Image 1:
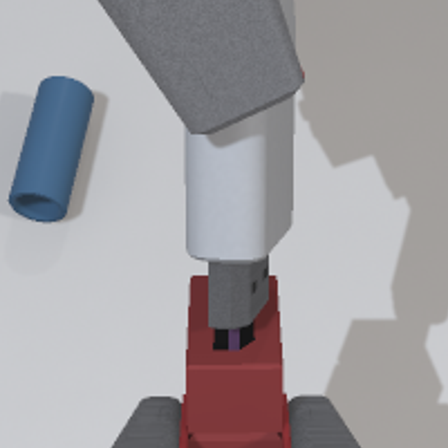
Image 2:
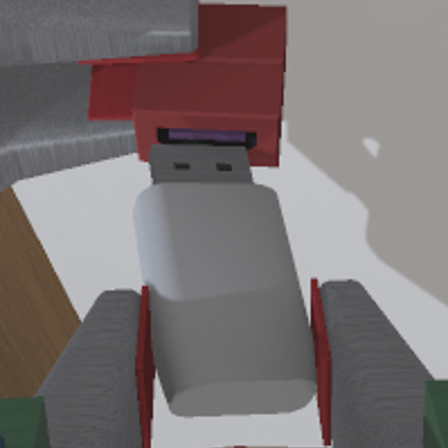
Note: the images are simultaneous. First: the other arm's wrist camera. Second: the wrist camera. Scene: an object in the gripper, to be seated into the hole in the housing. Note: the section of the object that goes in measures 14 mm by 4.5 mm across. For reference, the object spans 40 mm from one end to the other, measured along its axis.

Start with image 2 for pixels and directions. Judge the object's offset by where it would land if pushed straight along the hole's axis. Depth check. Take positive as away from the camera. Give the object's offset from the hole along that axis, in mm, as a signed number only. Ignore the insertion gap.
+1

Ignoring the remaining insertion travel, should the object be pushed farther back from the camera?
No.

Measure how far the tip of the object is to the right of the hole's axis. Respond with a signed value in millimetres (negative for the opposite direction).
-1

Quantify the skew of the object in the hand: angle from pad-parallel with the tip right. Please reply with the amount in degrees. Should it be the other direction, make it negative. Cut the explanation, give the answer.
-8

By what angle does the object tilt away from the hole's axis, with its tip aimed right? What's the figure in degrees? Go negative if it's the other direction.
-14

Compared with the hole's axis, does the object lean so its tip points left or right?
Left

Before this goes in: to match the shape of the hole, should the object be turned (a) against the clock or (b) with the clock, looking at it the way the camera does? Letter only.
a

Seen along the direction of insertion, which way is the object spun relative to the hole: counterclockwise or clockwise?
It's spun clockwise.

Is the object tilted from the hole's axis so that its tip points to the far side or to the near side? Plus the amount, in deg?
1° to the far side

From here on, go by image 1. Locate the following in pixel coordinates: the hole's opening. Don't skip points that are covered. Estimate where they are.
(233, 317)

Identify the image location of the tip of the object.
(241, 311)

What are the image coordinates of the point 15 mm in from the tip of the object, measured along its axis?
(241, 192)

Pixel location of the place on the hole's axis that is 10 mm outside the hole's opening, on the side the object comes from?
(233, 248)

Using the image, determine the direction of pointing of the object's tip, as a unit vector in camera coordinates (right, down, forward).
[0.01, 0.94, 0.33]

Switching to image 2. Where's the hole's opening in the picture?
(206, 140)

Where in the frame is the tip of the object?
(195, 154)

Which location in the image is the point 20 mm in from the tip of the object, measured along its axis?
(217, 266)

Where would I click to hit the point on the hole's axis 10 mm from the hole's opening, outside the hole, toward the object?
(200, 195)

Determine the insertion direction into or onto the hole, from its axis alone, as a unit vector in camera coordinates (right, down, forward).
[0.09, -0.79, 0.61]

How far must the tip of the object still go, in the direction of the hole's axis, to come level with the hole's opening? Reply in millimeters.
2 mm

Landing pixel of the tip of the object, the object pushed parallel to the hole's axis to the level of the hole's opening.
(196, 144)

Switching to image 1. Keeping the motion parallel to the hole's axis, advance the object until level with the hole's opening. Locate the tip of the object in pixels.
(241, 324)
